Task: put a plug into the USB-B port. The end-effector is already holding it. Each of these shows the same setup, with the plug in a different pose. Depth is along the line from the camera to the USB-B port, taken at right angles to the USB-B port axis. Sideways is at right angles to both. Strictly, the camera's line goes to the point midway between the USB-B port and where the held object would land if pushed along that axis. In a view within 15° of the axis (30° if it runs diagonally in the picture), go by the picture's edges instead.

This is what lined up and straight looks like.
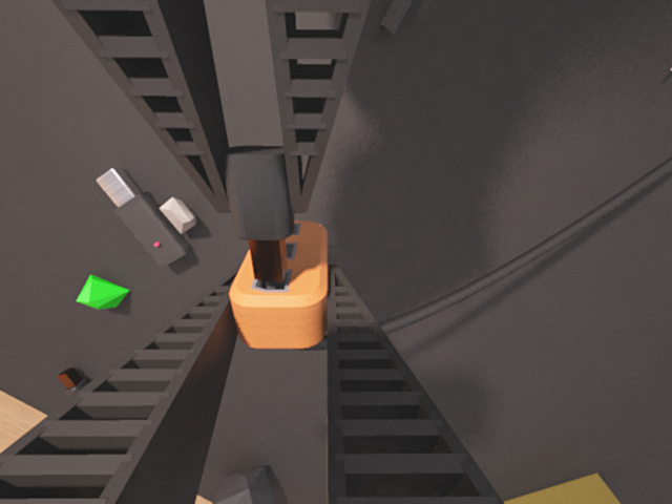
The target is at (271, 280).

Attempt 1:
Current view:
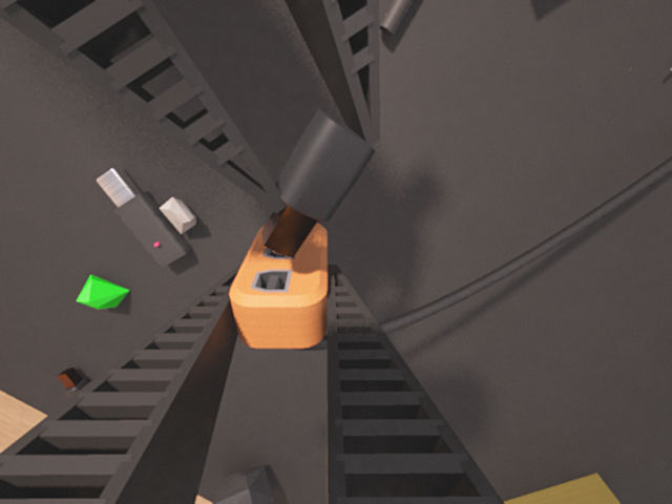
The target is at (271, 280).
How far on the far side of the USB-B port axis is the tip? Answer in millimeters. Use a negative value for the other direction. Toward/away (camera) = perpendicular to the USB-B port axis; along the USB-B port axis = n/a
-1
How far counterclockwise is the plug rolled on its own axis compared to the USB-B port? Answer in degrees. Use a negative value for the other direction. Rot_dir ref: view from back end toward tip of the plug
17
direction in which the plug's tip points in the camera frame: [-0.54, 0.72, 0.43]
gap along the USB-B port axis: 11 mm

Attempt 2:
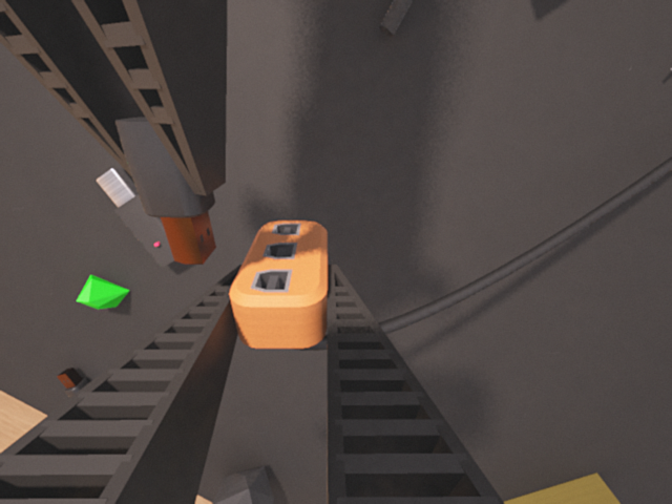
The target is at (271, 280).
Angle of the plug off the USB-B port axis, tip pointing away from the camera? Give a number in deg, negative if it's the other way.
0
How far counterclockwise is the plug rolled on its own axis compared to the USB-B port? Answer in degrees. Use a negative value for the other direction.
-2
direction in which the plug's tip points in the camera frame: [-0.01, 0.86, 0.51]
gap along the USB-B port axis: 8 mm

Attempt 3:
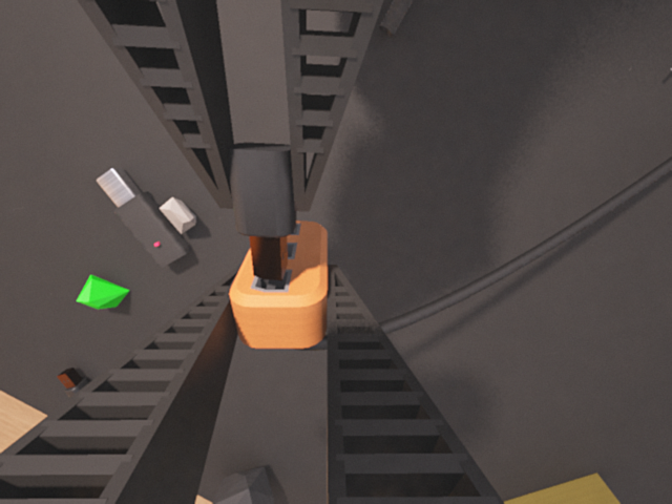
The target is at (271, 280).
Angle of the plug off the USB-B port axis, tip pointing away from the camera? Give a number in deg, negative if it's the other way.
-1
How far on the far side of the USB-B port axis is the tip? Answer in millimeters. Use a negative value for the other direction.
0
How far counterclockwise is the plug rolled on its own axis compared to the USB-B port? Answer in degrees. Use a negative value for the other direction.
-3
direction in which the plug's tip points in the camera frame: [-0.04, 0.87, 0.49]
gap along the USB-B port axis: 3 mm
